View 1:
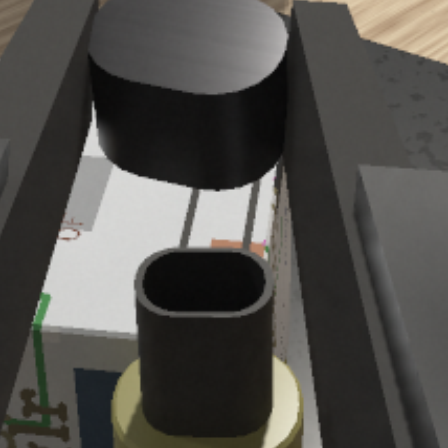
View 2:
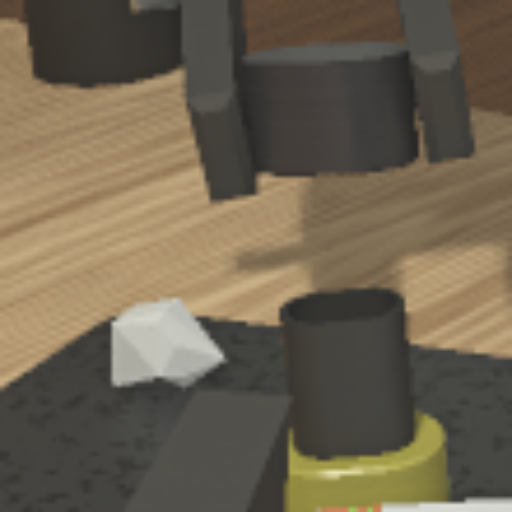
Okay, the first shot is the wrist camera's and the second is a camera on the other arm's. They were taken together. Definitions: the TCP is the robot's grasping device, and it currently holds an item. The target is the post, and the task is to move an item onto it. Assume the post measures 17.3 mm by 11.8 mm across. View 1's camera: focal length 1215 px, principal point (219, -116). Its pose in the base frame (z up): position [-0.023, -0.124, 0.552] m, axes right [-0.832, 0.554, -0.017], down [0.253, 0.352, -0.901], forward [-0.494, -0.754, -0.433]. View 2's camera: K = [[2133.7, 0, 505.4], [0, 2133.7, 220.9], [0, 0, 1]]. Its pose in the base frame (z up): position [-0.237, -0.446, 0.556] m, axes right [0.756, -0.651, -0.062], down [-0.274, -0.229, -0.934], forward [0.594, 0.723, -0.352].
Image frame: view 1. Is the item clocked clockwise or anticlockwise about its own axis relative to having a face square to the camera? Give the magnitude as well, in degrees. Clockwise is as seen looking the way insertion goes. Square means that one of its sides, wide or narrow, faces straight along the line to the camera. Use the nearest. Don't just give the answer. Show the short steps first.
Across its leading end, its midline runs from (104, 113) to (284, 150)
Square to the camera, that would run from (97, 138) to (286, 125)
So it's rolled about 21° clockwise
So: 21° clockwise
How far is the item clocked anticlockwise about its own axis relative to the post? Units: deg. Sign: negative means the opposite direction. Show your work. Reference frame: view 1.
Across its leading end, its midline runs from (104, 113) to (284, 150)
Matched to the post, that would run from (97, 131) to (287, 131)
So it's rolled about 16° clockwise
So: -16
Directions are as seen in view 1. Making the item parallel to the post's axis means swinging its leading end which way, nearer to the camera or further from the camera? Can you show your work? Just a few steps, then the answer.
Leading end at (192, 131)
10 mm back along its center line: (188, 68)
If it were straight, that would be at (189, 60)
The difference has a component of 7.2 px nearer to the camera
At about 5.0 px/mm, that's 7.2 / 5.0 = 1.4 mm
Its rear end leans asin(1.4 / 10) = 8° that way, so its leading end points further from the camera
So: nearer
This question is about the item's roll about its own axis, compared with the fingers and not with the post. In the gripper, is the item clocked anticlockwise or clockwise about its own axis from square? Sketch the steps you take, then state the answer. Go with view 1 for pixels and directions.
Across its leading end, its midline runs from (104, 113) to (284, 150)
Square in the fingers, that would run from (97, 131) to (287, 131)
So it's rolled about 16° clockwise
So: clockwise
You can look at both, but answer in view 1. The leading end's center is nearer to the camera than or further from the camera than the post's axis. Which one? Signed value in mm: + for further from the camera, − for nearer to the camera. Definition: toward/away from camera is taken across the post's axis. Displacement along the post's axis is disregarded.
1.8
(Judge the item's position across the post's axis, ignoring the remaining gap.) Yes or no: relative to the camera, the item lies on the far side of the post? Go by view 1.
Yes
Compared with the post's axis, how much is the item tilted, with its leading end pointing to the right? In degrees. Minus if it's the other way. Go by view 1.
1
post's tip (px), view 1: (203, 280)
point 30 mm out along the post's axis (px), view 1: (198, 78)
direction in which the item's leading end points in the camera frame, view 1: [0.03, 0.83, 0.56]
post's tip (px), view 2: (342, 305)
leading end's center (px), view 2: (335, 163)
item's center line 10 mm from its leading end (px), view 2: (329, 89)
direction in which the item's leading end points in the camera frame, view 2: [0.06, 0.97, 0.21]
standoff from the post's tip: 21.3 mm
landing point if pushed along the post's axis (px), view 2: (349, 310)
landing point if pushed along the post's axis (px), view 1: (196, 270)
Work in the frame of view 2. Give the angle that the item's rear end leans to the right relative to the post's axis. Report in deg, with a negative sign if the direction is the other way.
1
